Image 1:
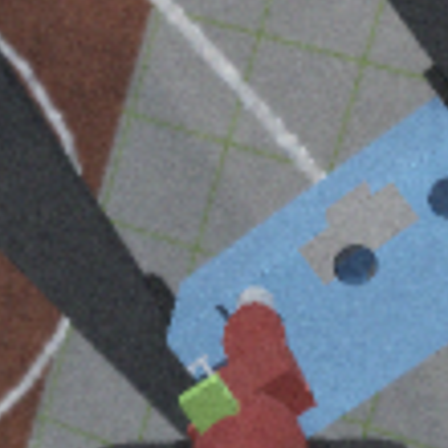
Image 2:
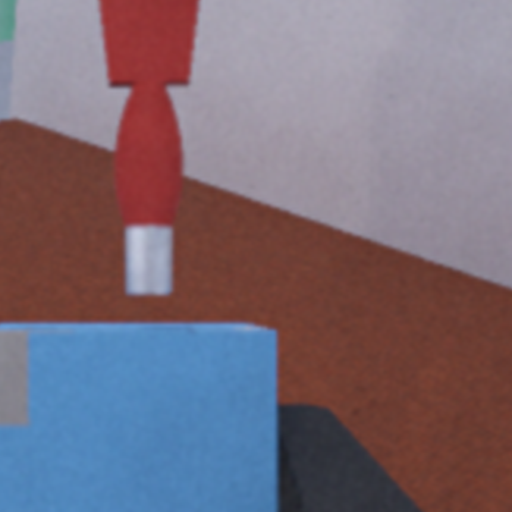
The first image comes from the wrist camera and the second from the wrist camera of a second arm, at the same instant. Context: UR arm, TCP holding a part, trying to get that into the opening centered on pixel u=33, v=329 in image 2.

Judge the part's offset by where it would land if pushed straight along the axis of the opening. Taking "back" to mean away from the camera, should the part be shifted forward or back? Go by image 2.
back
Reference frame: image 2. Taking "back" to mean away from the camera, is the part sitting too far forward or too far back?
too far forward
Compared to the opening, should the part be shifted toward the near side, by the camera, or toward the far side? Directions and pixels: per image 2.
Toward the far side, 4.6 mm.
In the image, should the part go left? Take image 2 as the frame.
Yes
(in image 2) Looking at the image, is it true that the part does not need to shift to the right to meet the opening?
Yes
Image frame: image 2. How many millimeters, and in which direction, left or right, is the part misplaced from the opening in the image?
13.7 mm, right
